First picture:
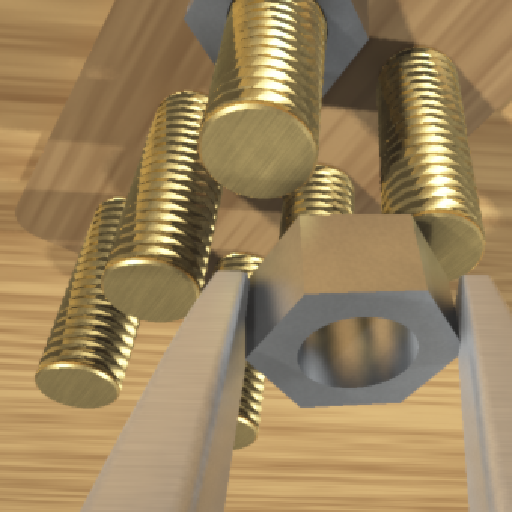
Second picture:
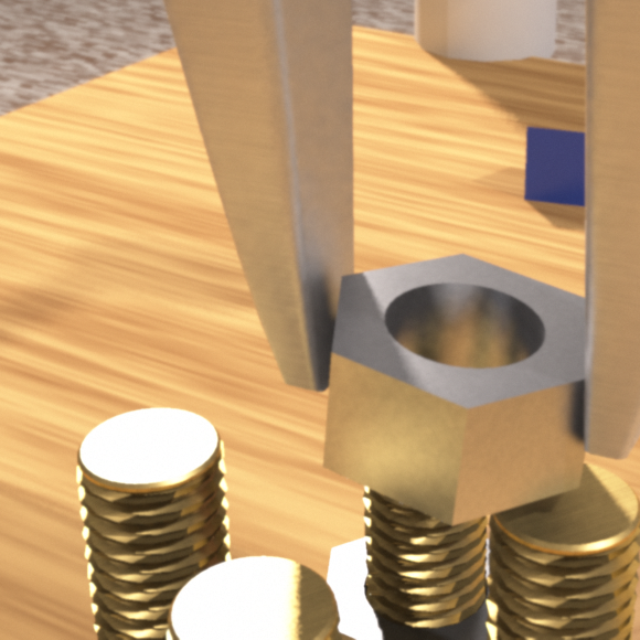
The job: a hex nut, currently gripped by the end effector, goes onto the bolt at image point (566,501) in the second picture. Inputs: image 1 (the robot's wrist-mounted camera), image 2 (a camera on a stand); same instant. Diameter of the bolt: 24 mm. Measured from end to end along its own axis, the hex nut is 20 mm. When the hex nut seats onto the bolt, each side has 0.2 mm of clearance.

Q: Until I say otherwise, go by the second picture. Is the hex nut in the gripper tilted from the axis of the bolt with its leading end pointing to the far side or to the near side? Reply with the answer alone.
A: Far side

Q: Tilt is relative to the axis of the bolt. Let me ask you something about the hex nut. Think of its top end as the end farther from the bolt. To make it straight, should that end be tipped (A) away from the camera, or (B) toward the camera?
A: A

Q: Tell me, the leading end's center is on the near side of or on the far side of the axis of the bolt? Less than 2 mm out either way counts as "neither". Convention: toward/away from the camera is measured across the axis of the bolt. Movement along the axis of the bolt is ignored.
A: Far side

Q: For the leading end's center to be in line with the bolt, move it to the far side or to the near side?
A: Near side

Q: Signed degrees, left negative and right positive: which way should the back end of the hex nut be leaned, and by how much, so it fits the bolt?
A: -6°

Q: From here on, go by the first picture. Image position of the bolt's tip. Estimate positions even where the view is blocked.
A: (434, 252)

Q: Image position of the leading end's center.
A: (348, 278)

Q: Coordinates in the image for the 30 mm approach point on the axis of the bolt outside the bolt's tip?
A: (445, 363)

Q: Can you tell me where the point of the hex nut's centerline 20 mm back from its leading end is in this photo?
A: (358, 353)

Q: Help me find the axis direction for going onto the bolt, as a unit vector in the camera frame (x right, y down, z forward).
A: [-0.02, -0.76, 0.65]

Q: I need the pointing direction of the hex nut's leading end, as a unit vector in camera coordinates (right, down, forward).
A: [-0.12, -0.76, 0.64]

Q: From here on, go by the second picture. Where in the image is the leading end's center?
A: (450, 435)

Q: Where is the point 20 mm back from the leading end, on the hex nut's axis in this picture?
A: (464, 325)

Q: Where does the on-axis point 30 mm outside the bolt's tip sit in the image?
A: (575, 329)

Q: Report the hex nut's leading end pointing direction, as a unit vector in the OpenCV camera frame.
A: [-0.11, 0.89, 0.44]

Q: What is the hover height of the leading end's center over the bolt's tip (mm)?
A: 7.1 mm

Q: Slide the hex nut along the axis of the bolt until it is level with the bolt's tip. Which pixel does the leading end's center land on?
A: (450, 472)

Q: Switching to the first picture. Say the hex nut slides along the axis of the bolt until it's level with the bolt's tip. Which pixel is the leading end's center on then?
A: (348, 254)

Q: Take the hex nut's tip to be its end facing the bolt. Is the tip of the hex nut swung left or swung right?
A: It's swung left.
